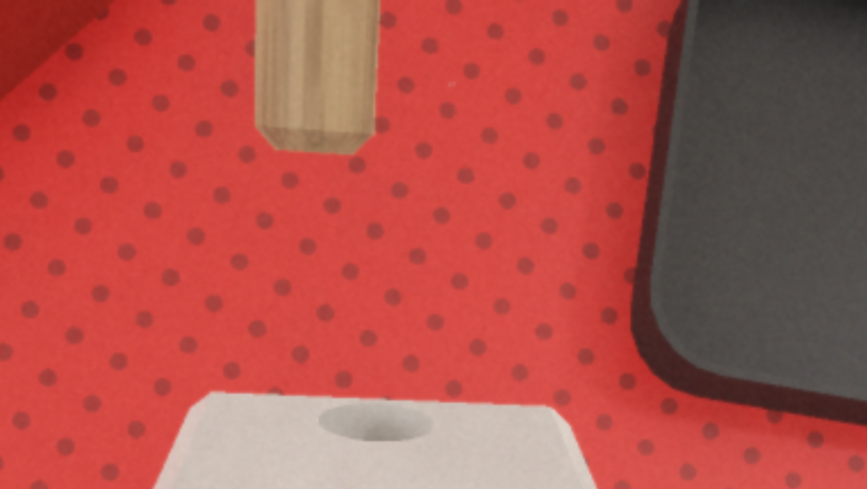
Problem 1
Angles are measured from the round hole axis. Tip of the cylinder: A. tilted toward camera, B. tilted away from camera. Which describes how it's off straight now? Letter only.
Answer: A
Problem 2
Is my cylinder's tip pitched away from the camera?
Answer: No.
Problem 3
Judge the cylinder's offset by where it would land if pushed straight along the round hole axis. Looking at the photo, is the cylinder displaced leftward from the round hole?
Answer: Yes
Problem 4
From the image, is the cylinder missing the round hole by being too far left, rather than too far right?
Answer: Yes
